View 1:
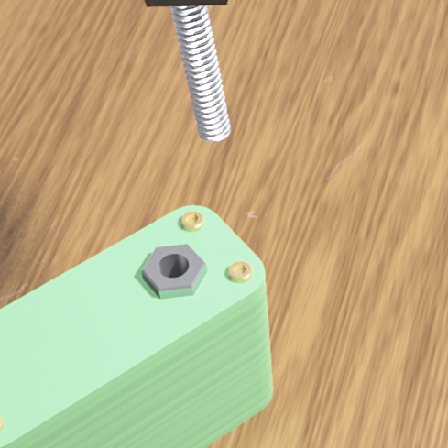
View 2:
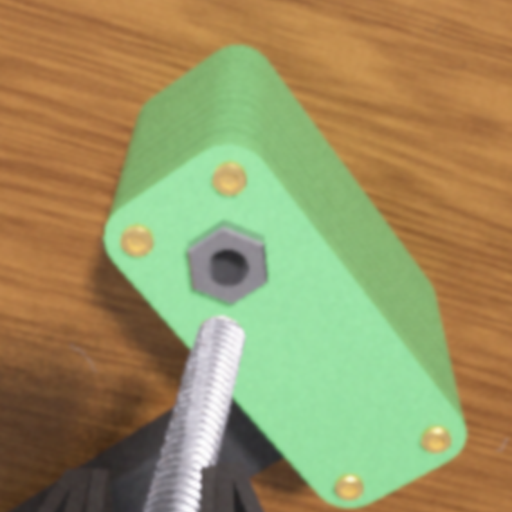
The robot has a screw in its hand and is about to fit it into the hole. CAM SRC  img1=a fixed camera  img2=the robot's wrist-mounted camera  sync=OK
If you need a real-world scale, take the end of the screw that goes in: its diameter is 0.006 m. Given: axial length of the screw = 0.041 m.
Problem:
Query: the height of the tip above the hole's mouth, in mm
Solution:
39.4

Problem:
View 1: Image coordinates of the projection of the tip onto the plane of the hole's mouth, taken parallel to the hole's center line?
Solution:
(229, 266)

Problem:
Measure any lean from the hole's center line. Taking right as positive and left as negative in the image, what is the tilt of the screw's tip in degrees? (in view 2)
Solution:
6°

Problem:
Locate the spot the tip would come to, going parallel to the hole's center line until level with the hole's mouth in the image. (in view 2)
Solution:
(232, 198)

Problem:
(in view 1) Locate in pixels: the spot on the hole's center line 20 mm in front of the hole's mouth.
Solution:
(162, 202)

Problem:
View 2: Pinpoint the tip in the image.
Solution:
(221, 335)

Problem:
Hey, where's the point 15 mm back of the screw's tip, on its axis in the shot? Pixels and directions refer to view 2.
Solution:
(200, 413)

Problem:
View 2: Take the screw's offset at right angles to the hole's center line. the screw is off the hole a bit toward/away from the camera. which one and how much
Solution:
toward, 11.7 mm

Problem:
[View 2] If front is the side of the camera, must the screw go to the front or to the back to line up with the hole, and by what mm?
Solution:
To the back, 11.7 mm.

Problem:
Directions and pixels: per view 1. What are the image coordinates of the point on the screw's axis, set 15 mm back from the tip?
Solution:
(200, 63)

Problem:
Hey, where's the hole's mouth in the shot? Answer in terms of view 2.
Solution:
(228, 267)

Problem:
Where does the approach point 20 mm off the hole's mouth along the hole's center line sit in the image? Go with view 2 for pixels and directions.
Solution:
(222, 335)

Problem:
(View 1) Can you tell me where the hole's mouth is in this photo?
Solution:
(173, 265)

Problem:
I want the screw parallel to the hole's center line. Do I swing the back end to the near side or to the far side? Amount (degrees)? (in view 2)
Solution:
5° to the near side

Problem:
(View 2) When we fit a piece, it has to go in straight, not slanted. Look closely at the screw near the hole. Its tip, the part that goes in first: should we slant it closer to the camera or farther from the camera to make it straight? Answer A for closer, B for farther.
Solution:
B

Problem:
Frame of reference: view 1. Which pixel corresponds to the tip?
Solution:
(214, 132)

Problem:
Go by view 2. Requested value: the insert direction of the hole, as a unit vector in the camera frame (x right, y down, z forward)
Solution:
[0.00, -0.53, 0.85]

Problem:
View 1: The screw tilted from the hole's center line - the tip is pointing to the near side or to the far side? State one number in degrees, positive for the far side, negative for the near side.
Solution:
-7

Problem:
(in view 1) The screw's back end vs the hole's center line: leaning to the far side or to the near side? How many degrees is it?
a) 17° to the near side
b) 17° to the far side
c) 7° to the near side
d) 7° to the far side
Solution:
d

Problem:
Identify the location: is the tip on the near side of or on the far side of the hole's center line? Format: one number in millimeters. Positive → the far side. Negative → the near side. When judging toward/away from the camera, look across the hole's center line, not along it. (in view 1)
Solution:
-2.4

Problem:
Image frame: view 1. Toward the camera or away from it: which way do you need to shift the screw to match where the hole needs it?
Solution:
Away

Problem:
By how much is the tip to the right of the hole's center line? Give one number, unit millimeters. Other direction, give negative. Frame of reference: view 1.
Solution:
11.5

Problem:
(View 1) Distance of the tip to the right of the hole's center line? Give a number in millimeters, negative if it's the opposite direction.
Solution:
11.5
